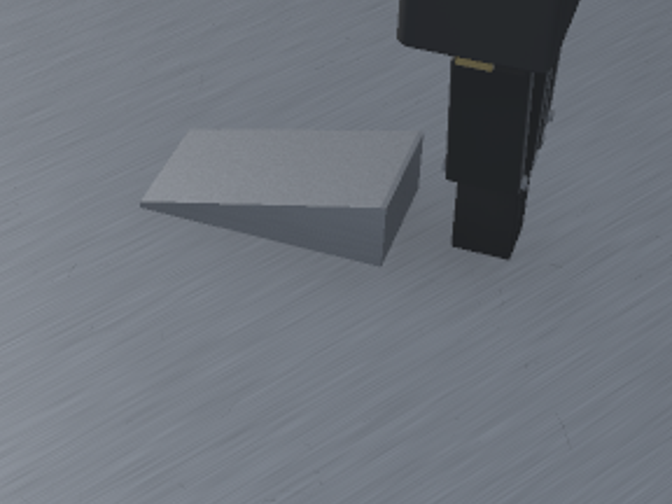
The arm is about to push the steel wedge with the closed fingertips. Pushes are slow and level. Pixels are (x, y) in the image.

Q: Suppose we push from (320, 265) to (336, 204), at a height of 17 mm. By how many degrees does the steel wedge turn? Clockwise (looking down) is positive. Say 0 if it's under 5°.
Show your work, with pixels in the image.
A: In the image, it goes mostly up.
The center of mass is at (312, 186). Projected to the push's height, it's at (313, 169).
The push's line passes right of the center of mass.
Pushing up, right of the center of mass, turns it counterclockwise.
Answer: -8
